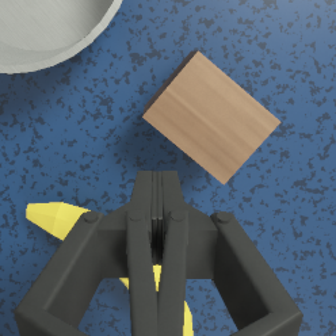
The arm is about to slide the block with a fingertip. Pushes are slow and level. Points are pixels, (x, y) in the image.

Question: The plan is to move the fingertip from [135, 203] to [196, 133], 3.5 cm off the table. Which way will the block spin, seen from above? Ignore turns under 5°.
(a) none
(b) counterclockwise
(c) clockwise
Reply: a
